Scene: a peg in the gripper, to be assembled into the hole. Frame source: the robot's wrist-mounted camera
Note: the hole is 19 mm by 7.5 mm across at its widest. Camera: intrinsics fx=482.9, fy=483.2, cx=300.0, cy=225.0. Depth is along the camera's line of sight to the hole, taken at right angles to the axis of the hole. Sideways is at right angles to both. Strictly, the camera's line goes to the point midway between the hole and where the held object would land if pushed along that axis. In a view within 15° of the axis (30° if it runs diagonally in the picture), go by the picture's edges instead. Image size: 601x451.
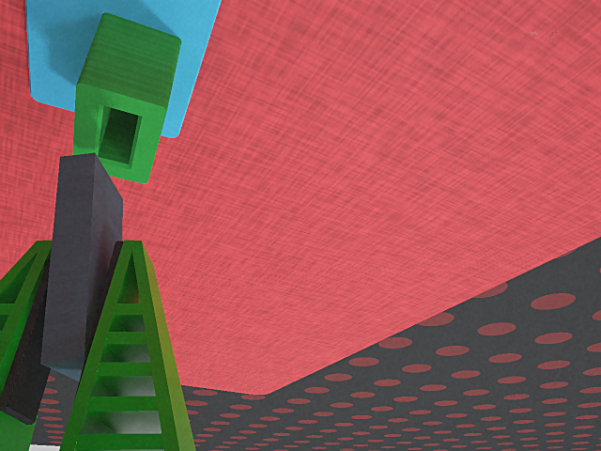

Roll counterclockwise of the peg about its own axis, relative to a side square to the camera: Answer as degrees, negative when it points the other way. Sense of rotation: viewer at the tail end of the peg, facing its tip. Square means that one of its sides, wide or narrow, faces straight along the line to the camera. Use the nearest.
21.2

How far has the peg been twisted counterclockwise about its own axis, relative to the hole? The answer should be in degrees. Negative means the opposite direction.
23.0

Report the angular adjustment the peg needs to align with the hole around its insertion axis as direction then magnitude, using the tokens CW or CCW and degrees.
CW 23.0

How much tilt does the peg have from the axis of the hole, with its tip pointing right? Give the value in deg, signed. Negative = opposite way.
-10.1

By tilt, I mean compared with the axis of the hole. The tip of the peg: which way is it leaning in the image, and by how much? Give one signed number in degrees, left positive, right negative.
10.1°

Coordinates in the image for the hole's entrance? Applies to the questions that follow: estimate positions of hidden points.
(116, 139)

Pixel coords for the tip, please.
(94, 179)

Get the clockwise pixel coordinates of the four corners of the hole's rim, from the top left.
(102, 108), (137, 117), (127, 167), (96, 159)

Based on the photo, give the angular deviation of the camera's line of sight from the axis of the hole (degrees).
50.8°

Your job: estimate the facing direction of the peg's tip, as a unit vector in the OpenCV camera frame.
[-0.15, -0.87, 0.46]

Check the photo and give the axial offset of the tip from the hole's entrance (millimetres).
12.5 mm

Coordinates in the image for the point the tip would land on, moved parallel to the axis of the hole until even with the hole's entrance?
(106, 138)

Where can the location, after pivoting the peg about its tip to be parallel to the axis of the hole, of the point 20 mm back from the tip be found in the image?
(71, 257)

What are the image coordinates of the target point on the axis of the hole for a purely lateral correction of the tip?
(104, 181)
